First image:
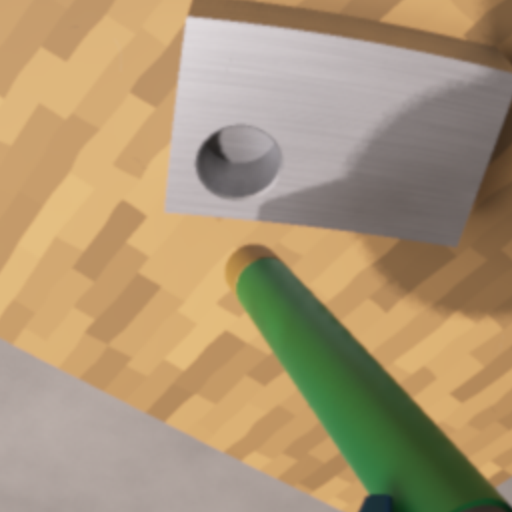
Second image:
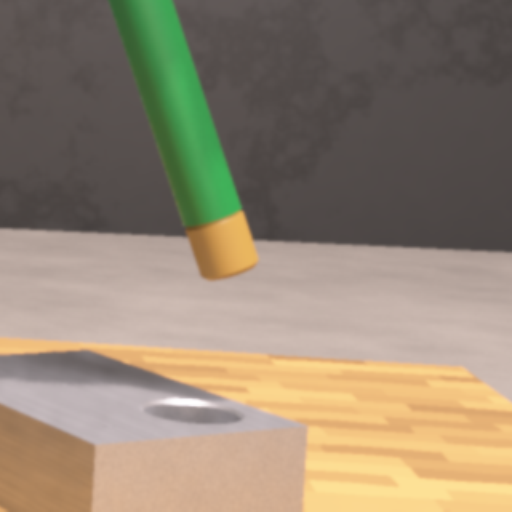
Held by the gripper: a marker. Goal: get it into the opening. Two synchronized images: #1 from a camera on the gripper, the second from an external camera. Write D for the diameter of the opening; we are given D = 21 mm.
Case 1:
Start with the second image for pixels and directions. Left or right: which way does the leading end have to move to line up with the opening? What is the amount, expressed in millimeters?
left, 6.6 mm
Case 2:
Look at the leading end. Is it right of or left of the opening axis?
right
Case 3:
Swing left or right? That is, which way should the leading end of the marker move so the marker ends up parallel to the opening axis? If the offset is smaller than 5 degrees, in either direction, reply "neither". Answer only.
left
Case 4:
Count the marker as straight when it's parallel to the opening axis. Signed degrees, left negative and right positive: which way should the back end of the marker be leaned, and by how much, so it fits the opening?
+21°
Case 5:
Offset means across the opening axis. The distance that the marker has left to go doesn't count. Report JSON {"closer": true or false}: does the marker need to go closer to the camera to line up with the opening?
{"closer": true}
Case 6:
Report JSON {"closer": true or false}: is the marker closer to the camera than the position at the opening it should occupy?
{"closer": false}
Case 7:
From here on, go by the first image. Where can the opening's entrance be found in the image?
(239, 163)
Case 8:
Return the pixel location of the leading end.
(251, 269)
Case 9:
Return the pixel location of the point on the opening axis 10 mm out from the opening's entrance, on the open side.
(238, 181)
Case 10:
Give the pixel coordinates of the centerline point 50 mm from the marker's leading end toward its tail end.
(317, 351)
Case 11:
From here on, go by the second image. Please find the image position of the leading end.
(231, 271)
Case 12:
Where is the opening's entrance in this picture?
(192, 411)
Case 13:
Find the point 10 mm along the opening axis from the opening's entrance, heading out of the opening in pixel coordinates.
(194, 366)
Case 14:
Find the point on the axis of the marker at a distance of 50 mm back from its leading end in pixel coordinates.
(160, 60)
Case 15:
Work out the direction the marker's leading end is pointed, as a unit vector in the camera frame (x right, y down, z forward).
[0.32, 0.95, 0.03]
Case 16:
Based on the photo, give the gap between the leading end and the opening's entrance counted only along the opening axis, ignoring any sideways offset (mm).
29.7 mm
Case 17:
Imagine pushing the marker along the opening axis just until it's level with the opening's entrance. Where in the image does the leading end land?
(223, 403)
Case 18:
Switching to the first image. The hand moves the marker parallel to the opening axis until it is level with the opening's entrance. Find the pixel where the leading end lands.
(250, 206)
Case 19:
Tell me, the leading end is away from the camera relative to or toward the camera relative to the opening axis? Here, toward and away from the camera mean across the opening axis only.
away
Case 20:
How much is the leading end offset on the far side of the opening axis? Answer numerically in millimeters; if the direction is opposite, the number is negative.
13.0
